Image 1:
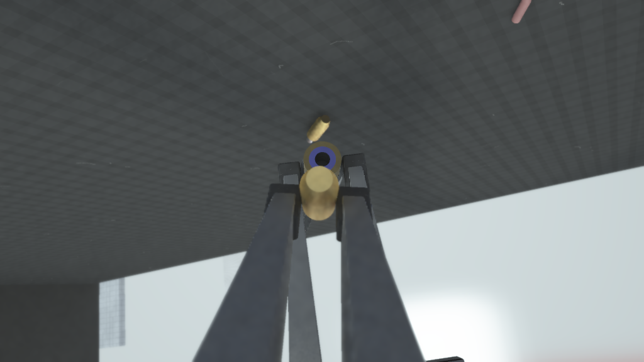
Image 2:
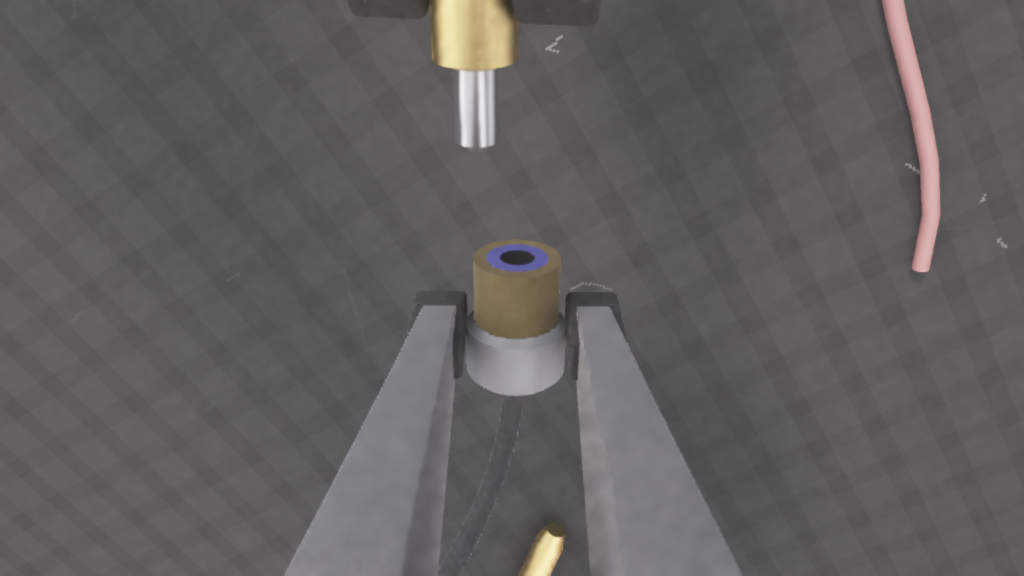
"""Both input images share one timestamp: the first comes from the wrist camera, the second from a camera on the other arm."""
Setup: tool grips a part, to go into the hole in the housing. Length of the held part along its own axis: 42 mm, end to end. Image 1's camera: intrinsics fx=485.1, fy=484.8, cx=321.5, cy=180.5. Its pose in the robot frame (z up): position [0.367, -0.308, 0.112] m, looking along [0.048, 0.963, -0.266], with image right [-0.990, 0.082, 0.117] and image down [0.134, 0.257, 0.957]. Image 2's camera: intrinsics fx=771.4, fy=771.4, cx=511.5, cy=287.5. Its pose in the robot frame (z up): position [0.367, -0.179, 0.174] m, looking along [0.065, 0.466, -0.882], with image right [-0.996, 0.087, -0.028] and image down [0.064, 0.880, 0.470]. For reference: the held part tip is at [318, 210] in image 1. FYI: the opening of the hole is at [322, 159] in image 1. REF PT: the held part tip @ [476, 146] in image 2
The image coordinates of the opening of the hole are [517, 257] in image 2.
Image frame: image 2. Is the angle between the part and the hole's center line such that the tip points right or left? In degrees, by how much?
right, 0.5 deg
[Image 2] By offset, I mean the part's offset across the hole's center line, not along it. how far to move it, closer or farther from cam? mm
farther, 27.0 mm
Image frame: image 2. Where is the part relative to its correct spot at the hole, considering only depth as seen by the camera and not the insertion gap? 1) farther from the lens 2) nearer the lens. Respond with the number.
2
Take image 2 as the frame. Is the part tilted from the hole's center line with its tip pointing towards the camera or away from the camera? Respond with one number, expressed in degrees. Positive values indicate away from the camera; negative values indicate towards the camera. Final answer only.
1.5
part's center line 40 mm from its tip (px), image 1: [319, 181]
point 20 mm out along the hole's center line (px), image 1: [323, 142]
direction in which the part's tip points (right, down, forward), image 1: [-0.01, 0.25, 0.97]
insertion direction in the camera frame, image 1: [-0.02, 0.27, 0.96]
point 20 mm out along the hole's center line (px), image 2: [519, 147]
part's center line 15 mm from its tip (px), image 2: [474, 24]
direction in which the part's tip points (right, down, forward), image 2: [0.00, 0.87, 0.49]
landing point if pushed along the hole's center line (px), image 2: [478, 337]
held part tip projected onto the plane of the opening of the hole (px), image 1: [317, 226]
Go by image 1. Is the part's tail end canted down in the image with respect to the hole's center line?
yes
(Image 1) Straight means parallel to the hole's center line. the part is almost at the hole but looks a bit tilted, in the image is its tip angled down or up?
its tip is angled up.
